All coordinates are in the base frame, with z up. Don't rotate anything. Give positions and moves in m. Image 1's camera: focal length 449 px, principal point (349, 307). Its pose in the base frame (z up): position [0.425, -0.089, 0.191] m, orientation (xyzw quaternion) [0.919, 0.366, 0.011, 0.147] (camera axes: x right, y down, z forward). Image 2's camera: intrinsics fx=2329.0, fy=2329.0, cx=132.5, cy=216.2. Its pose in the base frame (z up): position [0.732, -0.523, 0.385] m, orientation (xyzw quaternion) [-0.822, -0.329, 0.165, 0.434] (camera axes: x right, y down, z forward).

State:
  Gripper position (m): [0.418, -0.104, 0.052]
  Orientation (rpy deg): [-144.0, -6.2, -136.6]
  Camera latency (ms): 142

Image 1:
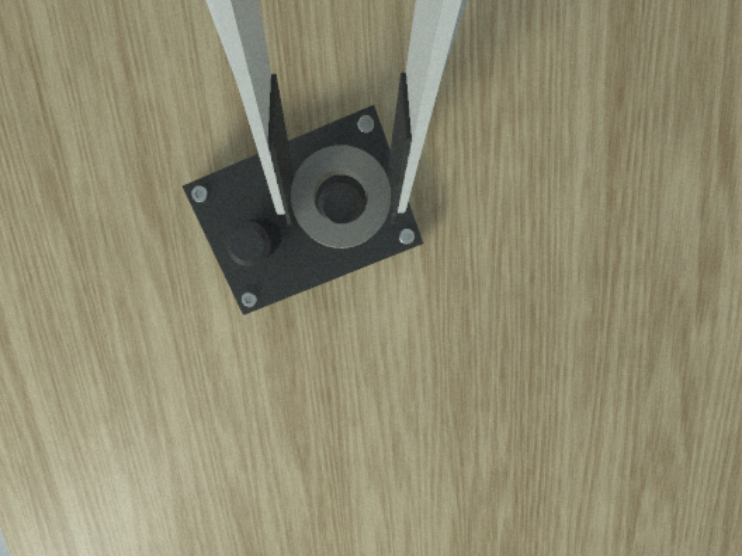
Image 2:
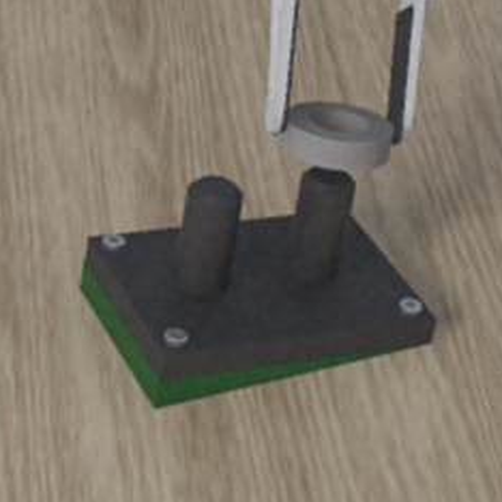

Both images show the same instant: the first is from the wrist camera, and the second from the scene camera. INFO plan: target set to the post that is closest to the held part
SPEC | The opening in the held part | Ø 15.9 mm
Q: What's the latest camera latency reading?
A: 142 ms

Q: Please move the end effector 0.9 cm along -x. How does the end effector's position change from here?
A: [-0.009, 0.000, 0.000]
